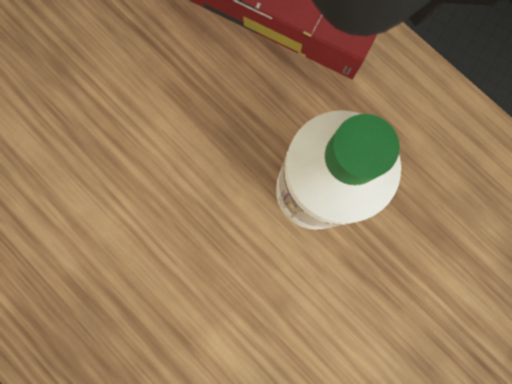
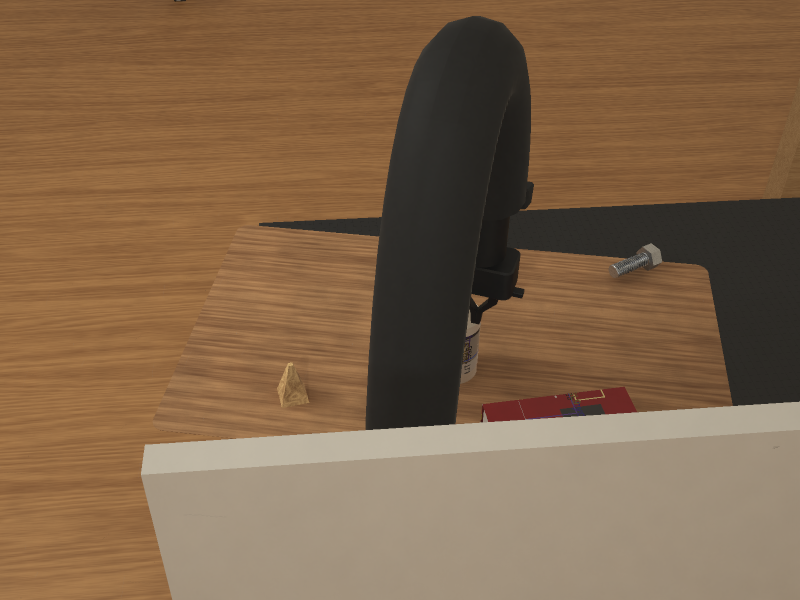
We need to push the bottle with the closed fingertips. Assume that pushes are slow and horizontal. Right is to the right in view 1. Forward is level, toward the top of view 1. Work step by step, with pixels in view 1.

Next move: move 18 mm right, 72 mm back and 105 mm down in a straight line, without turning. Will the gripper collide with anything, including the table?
Path of the gripper's tip: (416, 12) to (381, 203)
Height above the table: 132 mm to 27 mm
After 75 mm, the body of the gripper hits the bottle at (391, 125).
Answer: Yes
